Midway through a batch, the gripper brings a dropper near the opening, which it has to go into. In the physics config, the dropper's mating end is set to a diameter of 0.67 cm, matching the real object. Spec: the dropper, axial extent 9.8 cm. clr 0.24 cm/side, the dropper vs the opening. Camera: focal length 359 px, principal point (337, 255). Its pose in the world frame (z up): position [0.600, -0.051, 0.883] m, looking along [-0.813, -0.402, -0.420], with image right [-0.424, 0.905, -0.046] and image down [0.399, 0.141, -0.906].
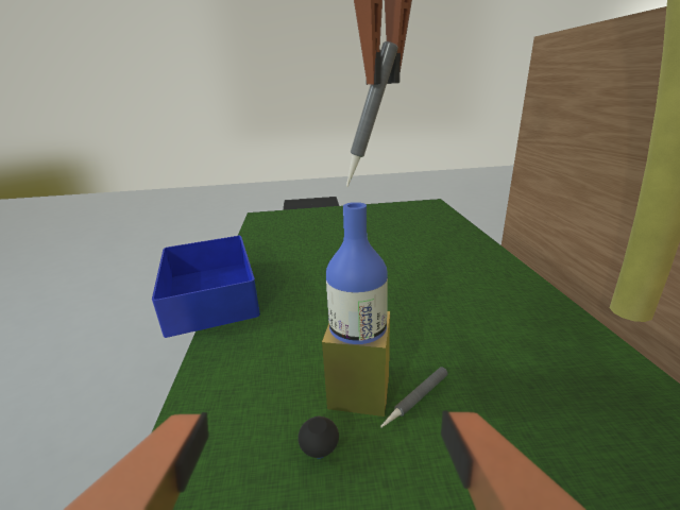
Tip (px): (347, 186)
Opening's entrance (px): (354, 205)
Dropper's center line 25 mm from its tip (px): (357, 153)
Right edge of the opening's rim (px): (362, 205)
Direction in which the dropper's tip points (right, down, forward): [-0.29, 0.90, 0.34]
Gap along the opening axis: 16.6 mm
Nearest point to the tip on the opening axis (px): (354, 184)
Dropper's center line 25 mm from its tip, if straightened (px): (345, 152)
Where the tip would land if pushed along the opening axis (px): (347, 208)

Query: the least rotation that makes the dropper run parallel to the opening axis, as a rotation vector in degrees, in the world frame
[16, 12, 0]

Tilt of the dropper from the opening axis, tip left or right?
Left

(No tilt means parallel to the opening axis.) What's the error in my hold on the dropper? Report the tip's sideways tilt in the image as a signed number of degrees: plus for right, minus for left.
-19°

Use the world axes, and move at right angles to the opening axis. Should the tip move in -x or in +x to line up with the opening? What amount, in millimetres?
-x, 7.5 mm

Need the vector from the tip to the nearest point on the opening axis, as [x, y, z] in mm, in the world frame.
[-7.5, 2.7, 0.0]

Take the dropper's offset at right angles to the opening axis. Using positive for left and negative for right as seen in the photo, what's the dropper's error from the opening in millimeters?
+5.4 mm

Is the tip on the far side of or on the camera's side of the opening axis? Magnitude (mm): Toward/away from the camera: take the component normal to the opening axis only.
Can't tell exactly from this view: probably between 16.0 mm to the camera's side and 3.0 mm to the camera's side. I'd look again from closer, or from another side.

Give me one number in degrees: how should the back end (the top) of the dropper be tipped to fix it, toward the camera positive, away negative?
+5°

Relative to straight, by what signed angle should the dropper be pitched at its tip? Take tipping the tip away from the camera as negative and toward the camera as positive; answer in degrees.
-5°
